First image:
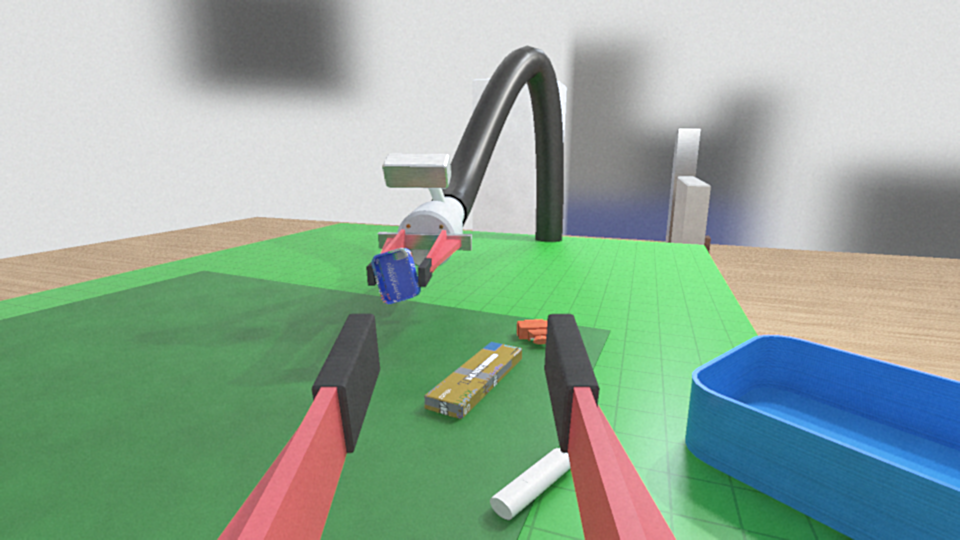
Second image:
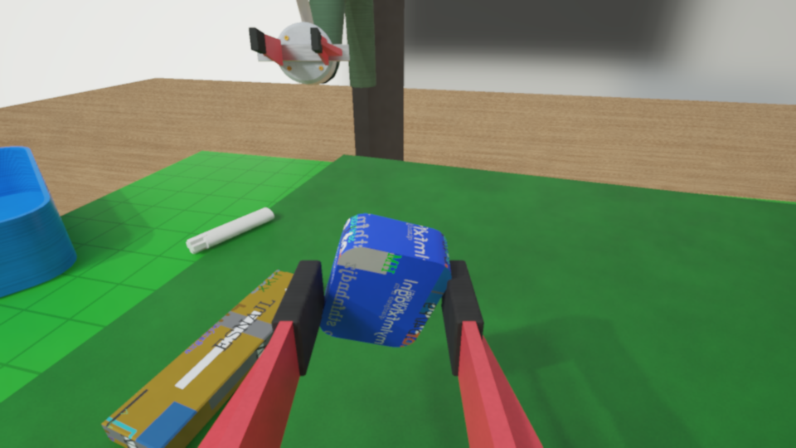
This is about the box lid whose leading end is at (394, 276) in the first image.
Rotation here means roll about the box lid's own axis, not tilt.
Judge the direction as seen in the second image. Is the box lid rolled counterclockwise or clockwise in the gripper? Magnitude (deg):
Clockwise, 17.2°
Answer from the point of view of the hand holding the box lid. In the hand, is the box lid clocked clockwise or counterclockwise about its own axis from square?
Clockwise
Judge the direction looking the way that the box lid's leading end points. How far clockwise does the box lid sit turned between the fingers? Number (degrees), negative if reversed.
17.2
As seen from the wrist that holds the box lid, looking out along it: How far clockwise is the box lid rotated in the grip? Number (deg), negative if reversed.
17.2
